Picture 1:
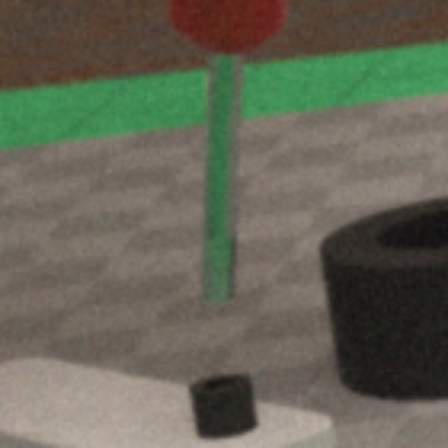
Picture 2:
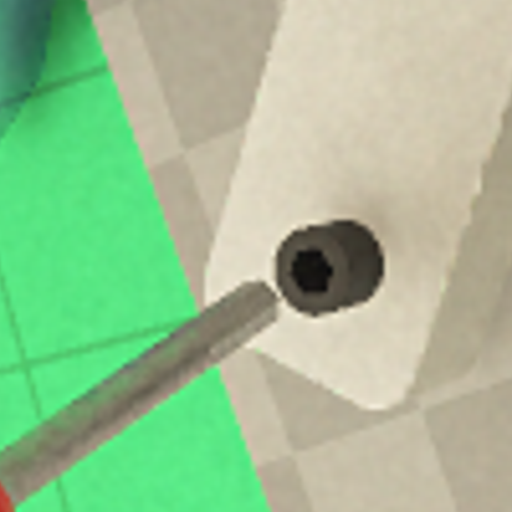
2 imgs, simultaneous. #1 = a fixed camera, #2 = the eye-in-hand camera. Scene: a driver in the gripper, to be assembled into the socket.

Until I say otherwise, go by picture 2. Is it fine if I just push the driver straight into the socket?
Not yet. Swing the driver's rear end 15 deg toward the top of the picture and 13 deg toward the viewer, pivoting on its tip. Move the driver 1.2 mm toward the top of the picture and 1.7 mm away from the viewer. Then guide it straight in.
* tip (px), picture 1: (217, 297)
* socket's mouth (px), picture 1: (219, 383)
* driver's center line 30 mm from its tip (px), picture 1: (224, 87)
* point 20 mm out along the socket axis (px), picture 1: (193, 234)
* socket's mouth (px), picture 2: (311, 272)
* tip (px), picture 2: (264, 298)
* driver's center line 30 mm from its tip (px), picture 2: (33, 461)
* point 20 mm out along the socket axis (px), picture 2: (187, 304)
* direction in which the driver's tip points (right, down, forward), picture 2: [0.58, -0.50, 0.65]
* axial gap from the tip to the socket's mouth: 11.1 mm
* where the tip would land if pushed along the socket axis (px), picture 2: (329, 281)
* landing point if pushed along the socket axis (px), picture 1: (232, 378)
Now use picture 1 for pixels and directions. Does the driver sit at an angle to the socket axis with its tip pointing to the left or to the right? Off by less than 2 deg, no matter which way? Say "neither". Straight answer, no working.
left
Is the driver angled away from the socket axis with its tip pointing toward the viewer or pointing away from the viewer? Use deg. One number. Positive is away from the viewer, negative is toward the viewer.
17
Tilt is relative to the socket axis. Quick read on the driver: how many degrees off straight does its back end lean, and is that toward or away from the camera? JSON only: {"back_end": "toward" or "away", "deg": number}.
{"back_end": "toward", "deg": 17}
